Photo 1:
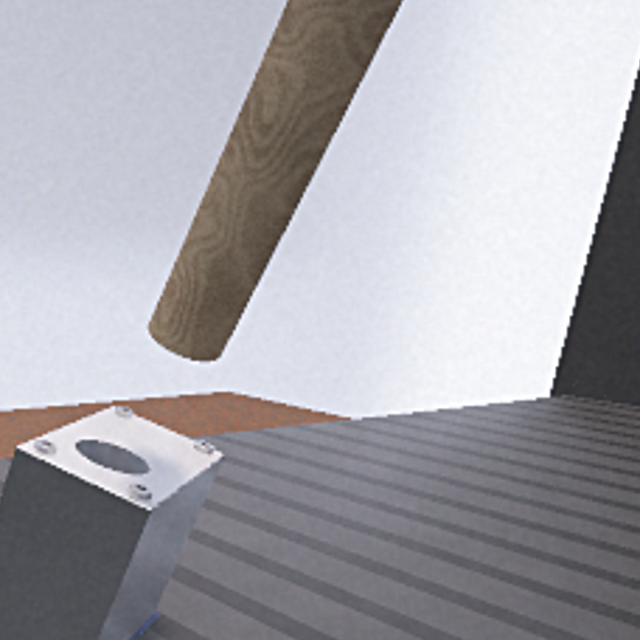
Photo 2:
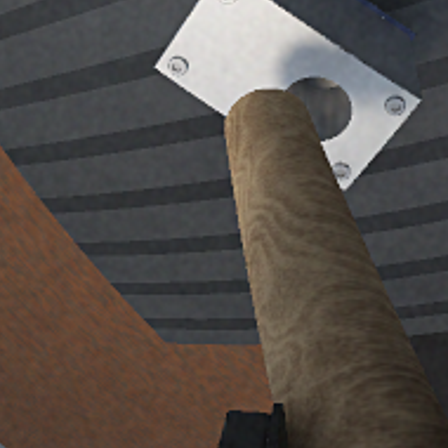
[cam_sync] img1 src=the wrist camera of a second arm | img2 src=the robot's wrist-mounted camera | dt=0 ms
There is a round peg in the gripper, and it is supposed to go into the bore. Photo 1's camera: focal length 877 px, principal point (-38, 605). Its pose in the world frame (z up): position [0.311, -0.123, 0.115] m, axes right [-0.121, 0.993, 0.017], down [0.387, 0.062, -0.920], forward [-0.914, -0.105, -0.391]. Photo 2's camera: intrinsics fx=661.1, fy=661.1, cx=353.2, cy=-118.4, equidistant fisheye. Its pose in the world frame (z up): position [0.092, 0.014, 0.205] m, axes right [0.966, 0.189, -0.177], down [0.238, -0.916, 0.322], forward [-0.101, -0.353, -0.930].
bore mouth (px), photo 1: (112, 456)
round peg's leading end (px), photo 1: (185, 338)
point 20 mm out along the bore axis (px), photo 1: (139, 384)
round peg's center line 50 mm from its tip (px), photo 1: (281, 135)
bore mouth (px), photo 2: (315, 110)
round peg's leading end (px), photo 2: (268, 126)
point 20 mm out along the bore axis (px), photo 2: (310, 142)
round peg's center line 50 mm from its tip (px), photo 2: (307, 261)
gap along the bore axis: 32 mm
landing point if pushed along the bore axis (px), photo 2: (283, 75)
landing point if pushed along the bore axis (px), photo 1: (140, 452)

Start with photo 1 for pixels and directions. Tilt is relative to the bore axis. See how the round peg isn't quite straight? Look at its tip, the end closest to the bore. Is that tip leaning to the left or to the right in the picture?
Left

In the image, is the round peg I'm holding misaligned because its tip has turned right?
No

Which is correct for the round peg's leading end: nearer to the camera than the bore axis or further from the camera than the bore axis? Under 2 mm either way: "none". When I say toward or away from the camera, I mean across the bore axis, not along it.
further

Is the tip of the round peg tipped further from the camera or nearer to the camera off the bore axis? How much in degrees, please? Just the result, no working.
further, 15 degrees

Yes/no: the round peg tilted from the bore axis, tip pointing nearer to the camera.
no

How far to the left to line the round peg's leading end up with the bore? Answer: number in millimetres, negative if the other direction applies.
7

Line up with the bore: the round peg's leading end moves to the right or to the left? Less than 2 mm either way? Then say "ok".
left

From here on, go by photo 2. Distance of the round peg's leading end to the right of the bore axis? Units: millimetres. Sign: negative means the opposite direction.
-11

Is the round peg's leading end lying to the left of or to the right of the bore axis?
left

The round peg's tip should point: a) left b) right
b
